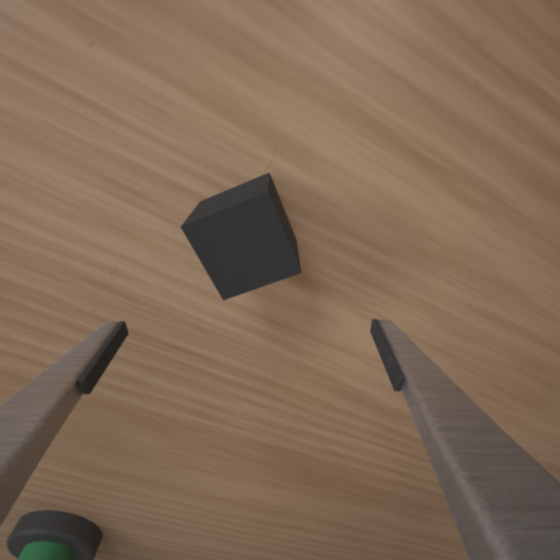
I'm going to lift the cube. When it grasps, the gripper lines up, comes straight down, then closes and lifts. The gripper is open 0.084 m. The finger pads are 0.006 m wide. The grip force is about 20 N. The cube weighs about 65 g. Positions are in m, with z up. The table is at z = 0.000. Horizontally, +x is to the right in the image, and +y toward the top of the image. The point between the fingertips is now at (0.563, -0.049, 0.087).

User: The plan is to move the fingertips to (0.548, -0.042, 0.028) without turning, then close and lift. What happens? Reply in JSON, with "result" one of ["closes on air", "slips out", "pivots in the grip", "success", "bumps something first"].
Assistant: {"result": "success"}

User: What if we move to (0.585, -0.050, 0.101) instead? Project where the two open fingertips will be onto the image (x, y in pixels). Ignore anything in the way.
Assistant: (180, 358) and (452, 355)

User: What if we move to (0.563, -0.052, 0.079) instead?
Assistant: (138, 318) and (363, 317)

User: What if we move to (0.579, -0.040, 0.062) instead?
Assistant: (187, 271) and (395, 269)

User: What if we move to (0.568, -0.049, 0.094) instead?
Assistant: (133, 339) and (389, 337)

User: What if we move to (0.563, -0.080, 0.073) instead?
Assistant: (157, 364) and (352, 362)

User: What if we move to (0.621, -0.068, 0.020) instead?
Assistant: (287, 278) and (436, 277)

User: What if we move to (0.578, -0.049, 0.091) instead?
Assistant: (167, 333) and (417, 331)

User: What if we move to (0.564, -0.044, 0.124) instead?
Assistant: (64, 406) and (416, 403)
